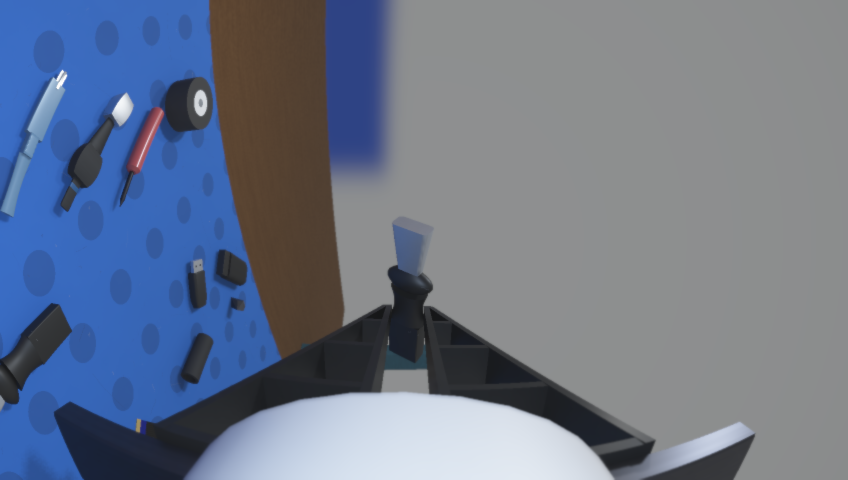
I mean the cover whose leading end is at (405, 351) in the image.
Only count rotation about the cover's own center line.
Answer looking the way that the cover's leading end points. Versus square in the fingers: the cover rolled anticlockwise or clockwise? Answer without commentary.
Clockwise
